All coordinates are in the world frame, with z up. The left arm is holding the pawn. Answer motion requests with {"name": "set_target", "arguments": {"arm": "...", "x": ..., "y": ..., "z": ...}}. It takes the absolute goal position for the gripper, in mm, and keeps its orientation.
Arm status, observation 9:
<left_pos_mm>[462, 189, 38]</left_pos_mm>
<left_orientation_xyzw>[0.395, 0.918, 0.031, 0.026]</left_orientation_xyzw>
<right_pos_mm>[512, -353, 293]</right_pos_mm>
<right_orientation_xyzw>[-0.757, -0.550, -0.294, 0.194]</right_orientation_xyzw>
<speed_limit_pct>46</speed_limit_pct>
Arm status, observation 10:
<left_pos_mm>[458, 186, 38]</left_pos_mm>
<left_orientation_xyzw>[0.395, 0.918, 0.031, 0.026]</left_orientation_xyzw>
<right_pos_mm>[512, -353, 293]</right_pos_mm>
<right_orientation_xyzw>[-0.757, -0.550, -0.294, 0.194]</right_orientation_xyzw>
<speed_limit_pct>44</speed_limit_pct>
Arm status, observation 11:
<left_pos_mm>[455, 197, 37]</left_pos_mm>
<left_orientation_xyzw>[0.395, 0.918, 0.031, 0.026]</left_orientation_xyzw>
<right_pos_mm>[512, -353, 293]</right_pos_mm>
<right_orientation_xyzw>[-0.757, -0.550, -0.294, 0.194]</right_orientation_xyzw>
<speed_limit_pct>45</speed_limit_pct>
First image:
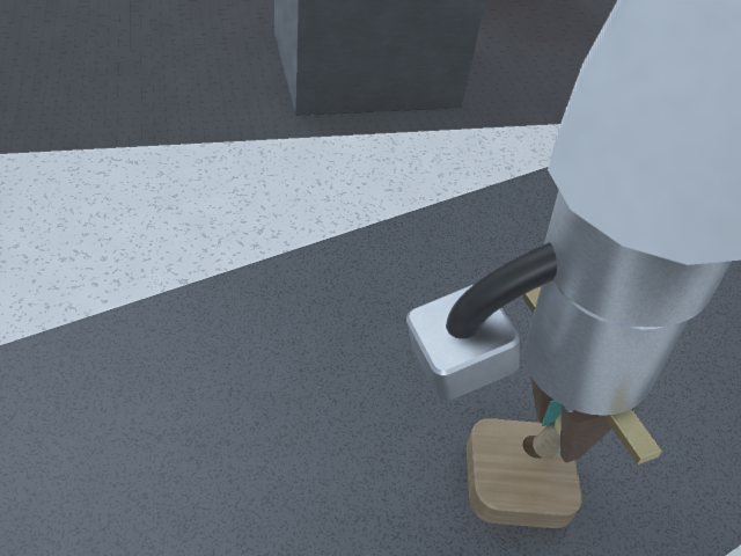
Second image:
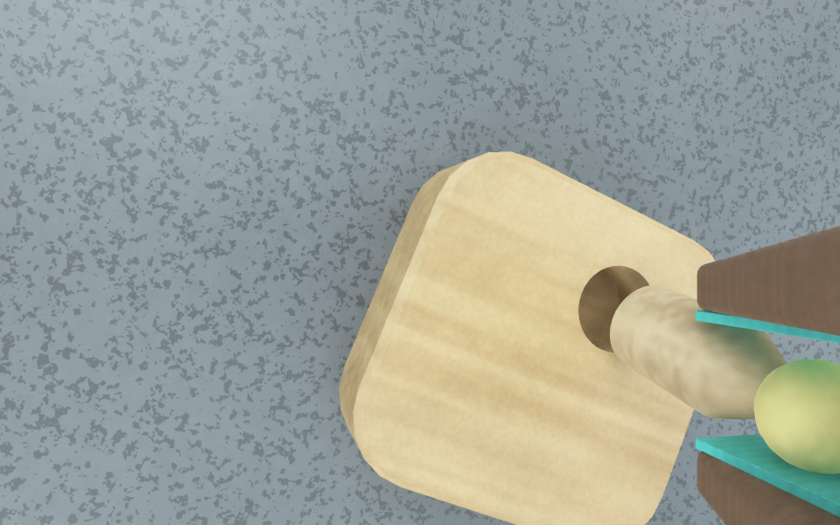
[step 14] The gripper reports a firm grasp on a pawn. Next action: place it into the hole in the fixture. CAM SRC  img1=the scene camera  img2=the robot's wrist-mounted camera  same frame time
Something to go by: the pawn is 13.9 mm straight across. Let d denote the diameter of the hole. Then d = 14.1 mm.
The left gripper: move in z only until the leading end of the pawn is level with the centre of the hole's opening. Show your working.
Now at [455, 197, 37]
Move by [0, 0, -3]
x: 455 + 0 = 455
y: 197 + 0 = 197
z: 37 - 3 = 34
Final answer: {"name": "set_target", "arguments": {"arm": "left", "x": 455, "y": 197, "z": 34}}
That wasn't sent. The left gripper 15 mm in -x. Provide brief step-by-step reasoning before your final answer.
Now at [455, 197, 37]
Move by [-15, 0, 0]
x: 455 - 15 = 440
y: 197 + 0 = 197
z: 37 + 0 = 37
Final answer: {"name": "set_target", "arguments": {"arm": "left", "x": 440, "y": 197, "z": 37}}
